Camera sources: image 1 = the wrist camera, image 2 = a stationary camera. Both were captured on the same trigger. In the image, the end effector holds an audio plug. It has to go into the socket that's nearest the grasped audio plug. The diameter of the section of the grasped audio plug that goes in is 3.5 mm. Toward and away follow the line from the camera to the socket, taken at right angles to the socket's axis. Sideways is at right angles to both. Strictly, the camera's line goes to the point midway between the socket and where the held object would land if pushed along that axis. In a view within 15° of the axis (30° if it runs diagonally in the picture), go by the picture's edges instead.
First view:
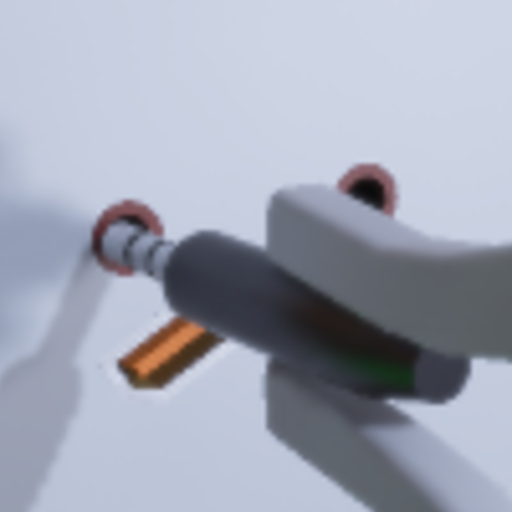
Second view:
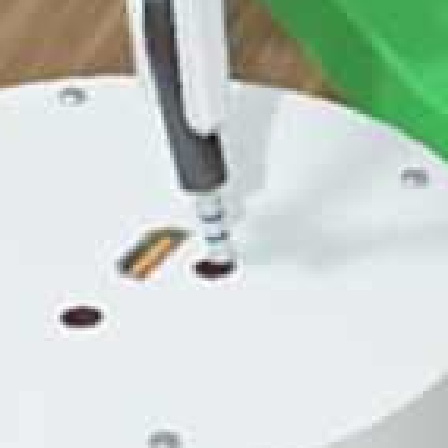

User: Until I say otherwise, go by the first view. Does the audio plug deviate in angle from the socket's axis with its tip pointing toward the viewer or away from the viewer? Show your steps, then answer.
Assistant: Tip at x=116, y=241
30 mm back along its center line: x=319, y=321
If it were straight, that would be at x=265, y=305
The difference has a component of 58.5 px away from the viewer
At about 12.0 px/mm, that's 58.5 / 12.0 = 4.9 mm
Its tail end leans asin(4.9 / 30) = 9° that way, so its tip points toward the viewer
Answer: Toward
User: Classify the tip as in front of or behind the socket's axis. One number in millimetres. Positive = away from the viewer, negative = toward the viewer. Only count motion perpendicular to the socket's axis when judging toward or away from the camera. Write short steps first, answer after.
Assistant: The first view: tip at x=116, y=241, socket at x=127, y=238
The second view: tip at x=222, y=258, socket at x=213, y=268
Let g be the gap along the axis, d the offset away from the first view's camera, and s the offset downward in the first view
s ≈ 0.6 mm
In the first view it looks -0.8 mm out along the axis: 0.4 g + 0.92 d = -0.8
In the second view it looks 1.3 mm out along the axis: 0.85 g - 0.01 d + 0.52 s = 1.3
Solving: g = 1.1 mm, d = -1.4 mm
Answer: -1.4
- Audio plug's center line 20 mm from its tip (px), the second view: x=195, y=144
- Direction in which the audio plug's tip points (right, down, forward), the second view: [0.18, 0.75, 0.64]
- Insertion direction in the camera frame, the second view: [0.02, 0.78, 0.63]
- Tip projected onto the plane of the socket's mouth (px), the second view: x=222, y=265
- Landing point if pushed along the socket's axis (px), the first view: x=112, y=239
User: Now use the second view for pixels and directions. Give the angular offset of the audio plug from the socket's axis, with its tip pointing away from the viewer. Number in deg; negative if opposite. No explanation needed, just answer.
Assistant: 1
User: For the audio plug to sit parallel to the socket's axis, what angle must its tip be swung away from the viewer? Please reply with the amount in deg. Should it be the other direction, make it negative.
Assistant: -1
